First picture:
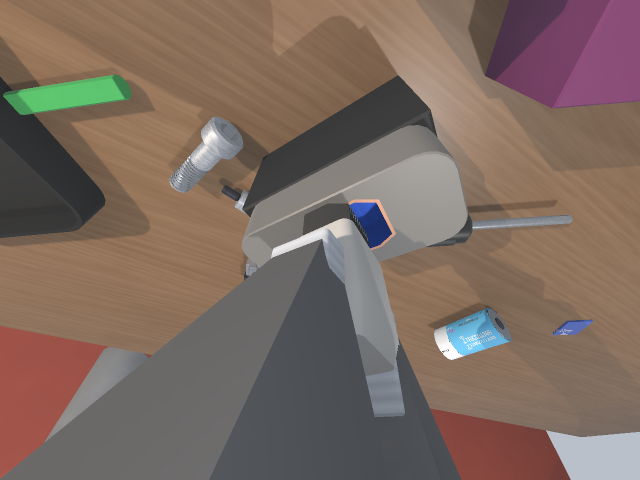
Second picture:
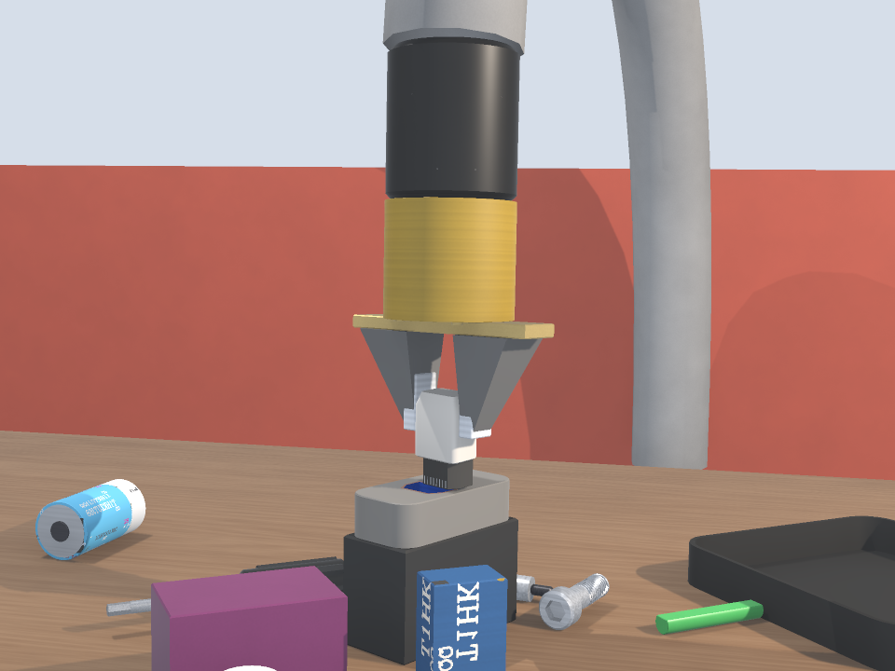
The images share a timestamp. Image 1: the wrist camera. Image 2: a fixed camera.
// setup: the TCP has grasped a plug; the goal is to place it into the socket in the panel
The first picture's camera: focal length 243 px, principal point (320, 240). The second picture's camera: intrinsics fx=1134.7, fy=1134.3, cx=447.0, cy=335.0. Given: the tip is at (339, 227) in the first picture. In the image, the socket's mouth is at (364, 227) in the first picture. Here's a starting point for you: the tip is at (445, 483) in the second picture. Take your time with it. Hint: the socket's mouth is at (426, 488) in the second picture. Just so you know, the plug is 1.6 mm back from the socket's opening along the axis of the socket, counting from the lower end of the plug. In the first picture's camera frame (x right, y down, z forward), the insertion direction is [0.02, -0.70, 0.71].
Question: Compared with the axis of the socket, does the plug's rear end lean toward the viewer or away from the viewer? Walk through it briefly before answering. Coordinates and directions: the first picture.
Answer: If it were straight, the plug would be seen about 42° from end-on
It's seen about 40° from end-on
Its rear end leans 42 - 40 = 2° toward the viewer, so its tip points away from the viewer
Final answer: Toward

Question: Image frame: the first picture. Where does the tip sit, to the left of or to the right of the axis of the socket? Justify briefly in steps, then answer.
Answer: Tip at (339, 227), socket at (364, 227)
Gap along the axis ≈ 1.6 mm
Pushed straight in, it lands at (338, 224)
Its miss has a component of 24.8 px to the left
Scale that way ≈ 2.99 px/mm
Offset = 24.8 / 2.99 = 8.3 mm
Final answer: Left
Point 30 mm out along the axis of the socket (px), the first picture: (376, 306)
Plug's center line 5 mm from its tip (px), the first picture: (339, 237)
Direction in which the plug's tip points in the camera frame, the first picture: [0.01, -0.68, 0.74]
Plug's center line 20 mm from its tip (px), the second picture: (445, 440)
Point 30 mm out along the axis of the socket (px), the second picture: (427, 422)
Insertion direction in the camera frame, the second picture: [-0.02, 1.00, 0.09]
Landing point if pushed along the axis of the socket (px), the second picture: (445, 487)
